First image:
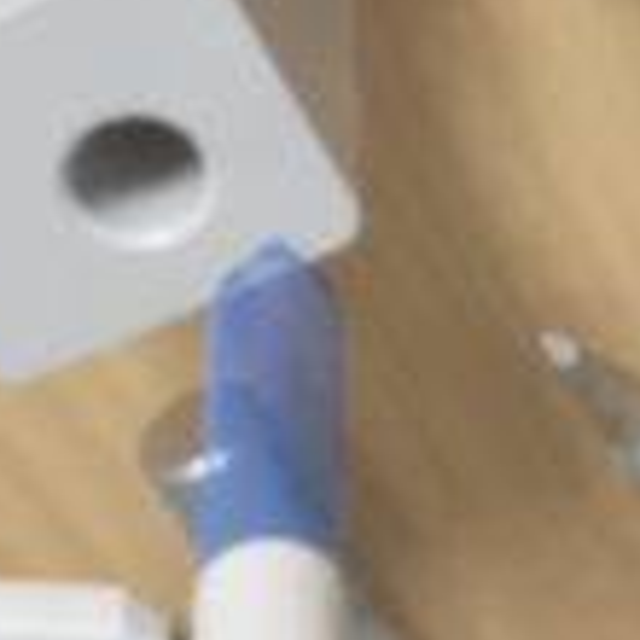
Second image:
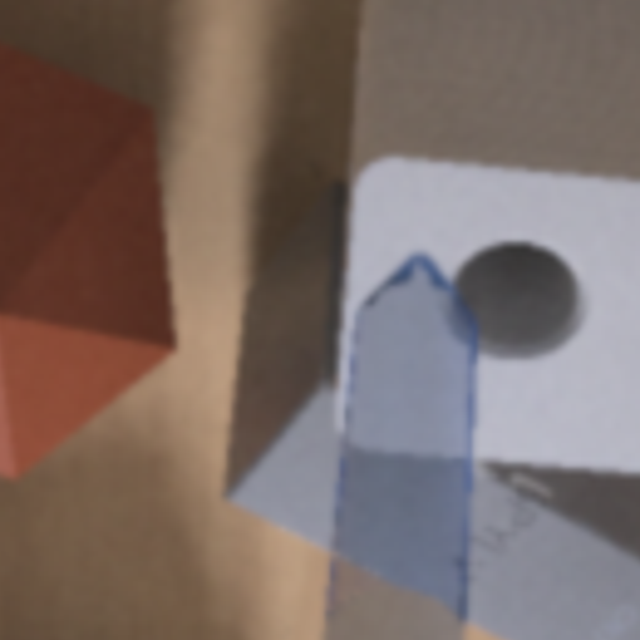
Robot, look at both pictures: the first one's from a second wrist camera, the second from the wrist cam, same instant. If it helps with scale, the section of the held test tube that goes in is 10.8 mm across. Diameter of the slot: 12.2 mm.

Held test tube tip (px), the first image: x=276, y=252
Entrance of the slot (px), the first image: x=137, y=182
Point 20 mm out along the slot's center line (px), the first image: x=122, y=317
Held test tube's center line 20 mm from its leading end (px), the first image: x=274, y=386
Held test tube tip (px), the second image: x=420, y=264
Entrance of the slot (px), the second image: x=515, y=300
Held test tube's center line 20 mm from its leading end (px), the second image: x=410, y=410
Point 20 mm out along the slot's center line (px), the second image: x=519, y=434
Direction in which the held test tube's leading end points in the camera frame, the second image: [-0.01, -0.74, 0.68]
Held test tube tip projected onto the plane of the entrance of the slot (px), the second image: x=421, y=220
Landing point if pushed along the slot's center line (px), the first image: x=277, y=206
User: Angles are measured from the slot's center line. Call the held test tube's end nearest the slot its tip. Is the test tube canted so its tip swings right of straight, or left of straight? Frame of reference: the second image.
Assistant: Right
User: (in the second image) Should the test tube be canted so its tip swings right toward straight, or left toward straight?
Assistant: Left
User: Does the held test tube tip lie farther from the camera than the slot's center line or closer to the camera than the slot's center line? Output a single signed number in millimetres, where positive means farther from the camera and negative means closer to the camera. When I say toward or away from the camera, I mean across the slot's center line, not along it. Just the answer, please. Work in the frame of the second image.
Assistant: -9.0
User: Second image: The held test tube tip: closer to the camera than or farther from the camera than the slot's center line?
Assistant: Closer
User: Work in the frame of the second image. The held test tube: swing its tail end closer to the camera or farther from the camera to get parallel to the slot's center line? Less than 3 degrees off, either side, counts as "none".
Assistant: none
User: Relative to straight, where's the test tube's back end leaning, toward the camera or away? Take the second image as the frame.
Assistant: It's leaning away from the camera.
